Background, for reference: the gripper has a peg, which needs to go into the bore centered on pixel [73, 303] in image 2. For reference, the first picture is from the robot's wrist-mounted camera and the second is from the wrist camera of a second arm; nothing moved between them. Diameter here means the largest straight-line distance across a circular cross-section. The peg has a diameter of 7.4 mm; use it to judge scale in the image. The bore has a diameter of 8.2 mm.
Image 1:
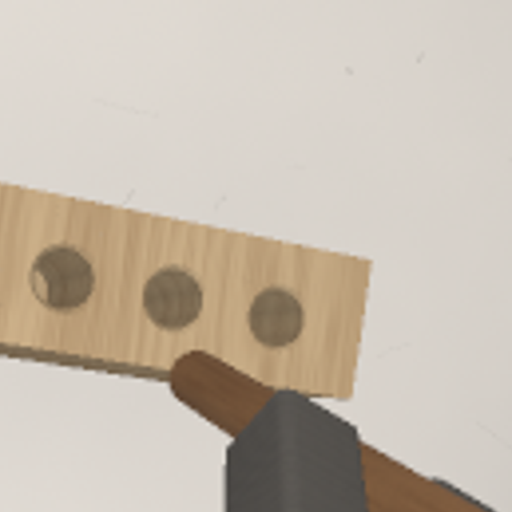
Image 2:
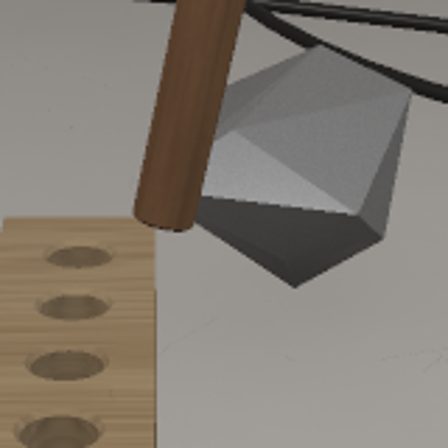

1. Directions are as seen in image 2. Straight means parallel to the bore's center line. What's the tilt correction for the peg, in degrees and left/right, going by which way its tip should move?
13° right
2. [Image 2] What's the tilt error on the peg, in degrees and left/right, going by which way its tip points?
13° left
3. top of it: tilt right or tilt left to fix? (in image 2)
left
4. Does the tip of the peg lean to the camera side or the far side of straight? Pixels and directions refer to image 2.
It leans to the camera side, by 5°.
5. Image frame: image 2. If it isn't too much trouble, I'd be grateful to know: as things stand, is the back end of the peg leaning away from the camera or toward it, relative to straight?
Away
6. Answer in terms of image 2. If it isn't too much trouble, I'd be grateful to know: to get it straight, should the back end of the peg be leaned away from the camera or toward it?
Toward
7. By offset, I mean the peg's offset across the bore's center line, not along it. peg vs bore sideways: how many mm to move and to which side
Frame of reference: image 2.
10.7 mm, left
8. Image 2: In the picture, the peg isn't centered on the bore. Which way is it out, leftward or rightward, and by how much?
Rightward, 10.7 mm
